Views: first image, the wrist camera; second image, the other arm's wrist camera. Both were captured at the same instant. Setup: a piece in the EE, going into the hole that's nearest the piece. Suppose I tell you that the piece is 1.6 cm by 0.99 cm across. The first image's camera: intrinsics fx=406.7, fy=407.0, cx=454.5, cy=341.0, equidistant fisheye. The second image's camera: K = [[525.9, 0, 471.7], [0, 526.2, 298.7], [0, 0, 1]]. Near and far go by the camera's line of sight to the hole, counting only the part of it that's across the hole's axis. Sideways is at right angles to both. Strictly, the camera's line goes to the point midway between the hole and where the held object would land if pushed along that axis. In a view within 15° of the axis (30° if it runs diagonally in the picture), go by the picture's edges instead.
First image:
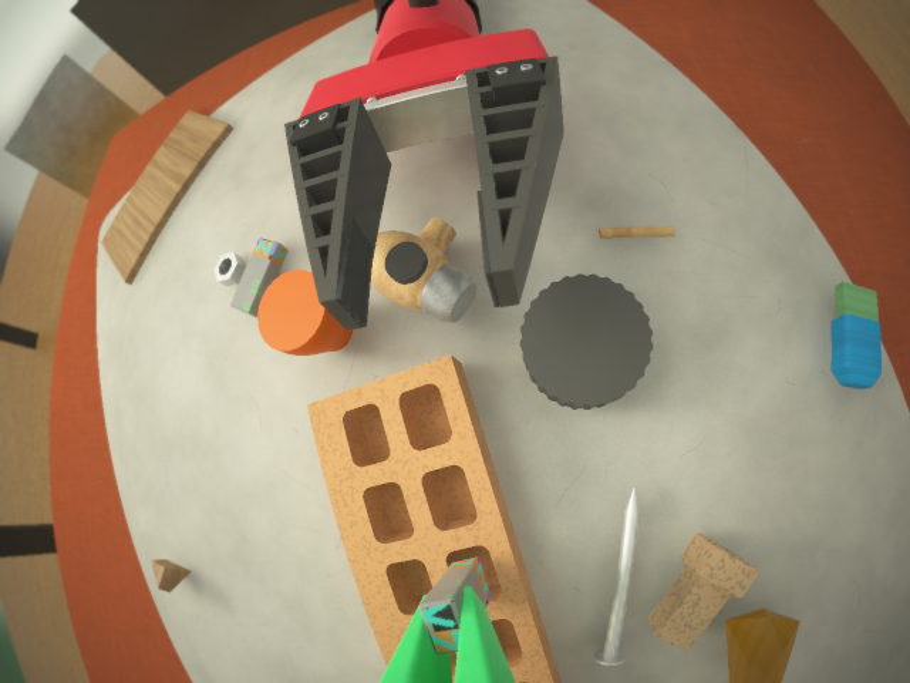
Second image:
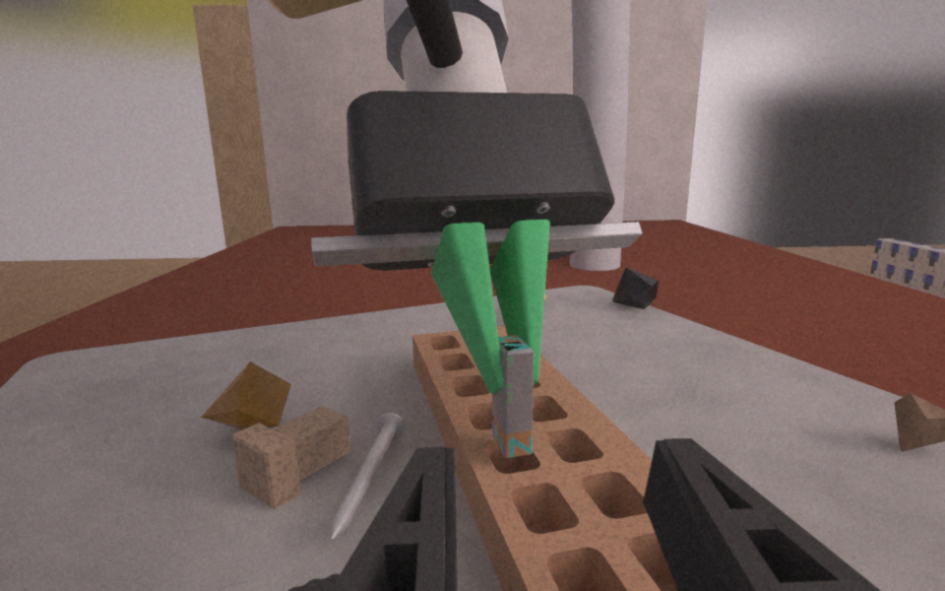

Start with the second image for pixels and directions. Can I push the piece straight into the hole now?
Yes. It's lined up and straight, so push it straight in.
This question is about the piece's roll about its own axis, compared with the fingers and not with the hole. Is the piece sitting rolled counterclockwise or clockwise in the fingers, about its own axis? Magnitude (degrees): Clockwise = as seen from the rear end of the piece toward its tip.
0°
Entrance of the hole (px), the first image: (473, 576)
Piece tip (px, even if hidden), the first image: (472, 579)
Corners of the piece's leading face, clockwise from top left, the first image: (454, 563), (477, 558), (489, 594), (466, 599)
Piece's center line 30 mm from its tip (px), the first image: (451, 614)
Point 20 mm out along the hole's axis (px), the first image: (461, 597)
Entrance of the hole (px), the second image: (511, 454)
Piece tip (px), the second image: (511, 446)
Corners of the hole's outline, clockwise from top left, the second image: (481, 441), (522, 435), (544, 468), (499, 475)
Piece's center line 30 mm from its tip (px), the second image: (512, 368)
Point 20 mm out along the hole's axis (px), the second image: (511, 403)
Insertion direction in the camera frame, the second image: [0.01, 0.96, 0.27]
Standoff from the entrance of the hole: 0.0032 m
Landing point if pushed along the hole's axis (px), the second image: (511, 454)
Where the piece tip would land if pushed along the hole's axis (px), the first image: (473, 576)
